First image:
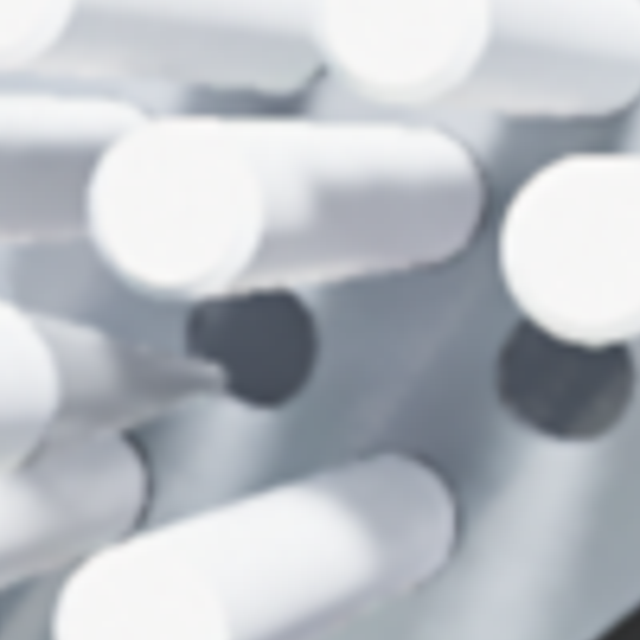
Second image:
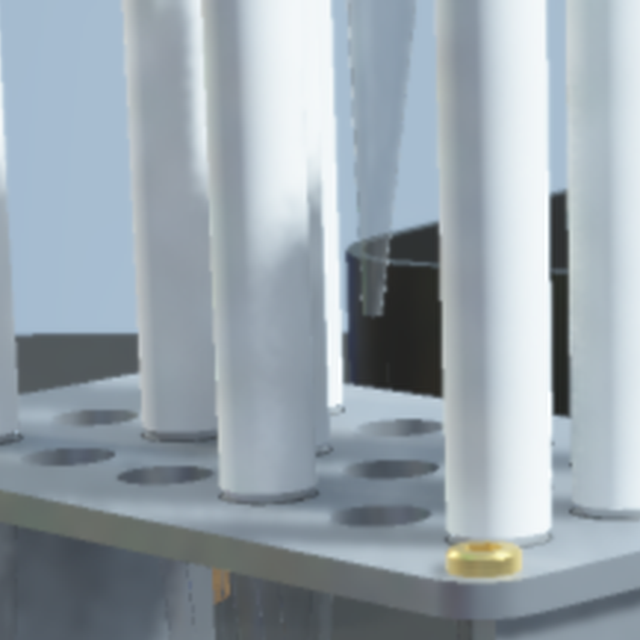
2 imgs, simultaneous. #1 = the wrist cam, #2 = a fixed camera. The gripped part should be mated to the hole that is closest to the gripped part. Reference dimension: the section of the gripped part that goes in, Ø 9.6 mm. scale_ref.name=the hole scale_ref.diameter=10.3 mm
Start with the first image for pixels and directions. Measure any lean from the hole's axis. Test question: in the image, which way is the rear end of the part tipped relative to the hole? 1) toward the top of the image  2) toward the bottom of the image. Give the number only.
1
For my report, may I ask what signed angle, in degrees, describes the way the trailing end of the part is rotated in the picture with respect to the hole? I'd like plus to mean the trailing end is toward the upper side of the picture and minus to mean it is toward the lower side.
+3°
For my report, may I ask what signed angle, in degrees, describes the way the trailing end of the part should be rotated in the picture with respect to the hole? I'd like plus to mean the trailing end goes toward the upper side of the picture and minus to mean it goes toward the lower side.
-3°
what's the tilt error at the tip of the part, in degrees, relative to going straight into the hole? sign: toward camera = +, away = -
-3°
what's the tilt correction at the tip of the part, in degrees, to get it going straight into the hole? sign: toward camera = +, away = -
+3°
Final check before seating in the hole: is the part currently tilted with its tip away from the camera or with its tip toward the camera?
It is tilted with its tip 3° away from the camera.
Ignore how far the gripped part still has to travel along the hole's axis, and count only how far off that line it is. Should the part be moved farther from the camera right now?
Yes
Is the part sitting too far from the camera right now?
No
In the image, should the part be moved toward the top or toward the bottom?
Top
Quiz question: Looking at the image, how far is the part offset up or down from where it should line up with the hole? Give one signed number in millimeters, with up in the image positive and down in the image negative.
-2 mm
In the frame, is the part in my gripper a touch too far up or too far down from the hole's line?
down
